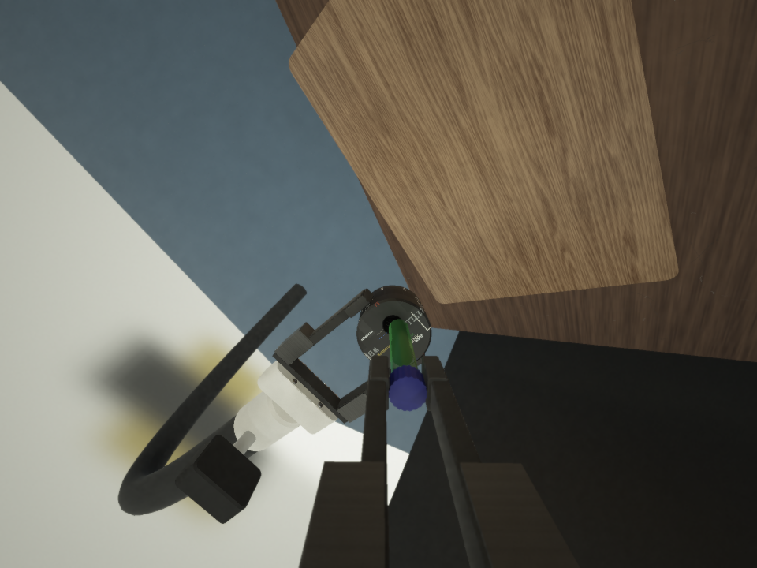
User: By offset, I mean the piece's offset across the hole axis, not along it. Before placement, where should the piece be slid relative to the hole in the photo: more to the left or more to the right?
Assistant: It should be slid more to the left.
